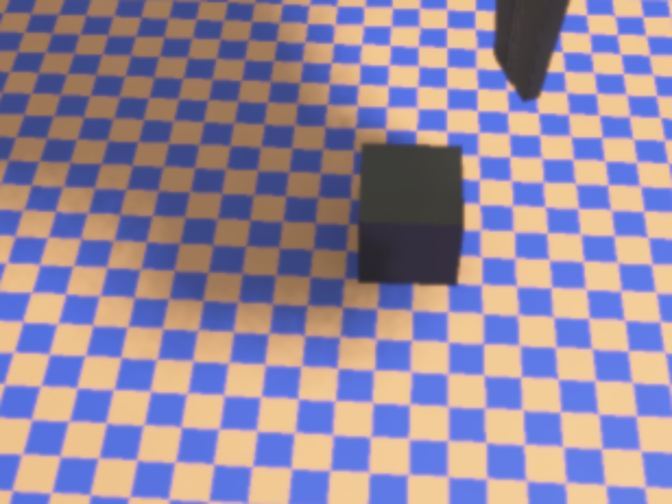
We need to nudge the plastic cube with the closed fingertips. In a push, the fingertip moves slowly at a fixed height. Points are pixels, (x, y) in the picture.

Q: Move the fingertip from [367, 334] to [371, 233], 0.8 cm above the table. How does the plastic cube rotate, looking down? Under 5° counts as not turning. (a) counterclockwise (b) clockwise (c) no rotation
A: b
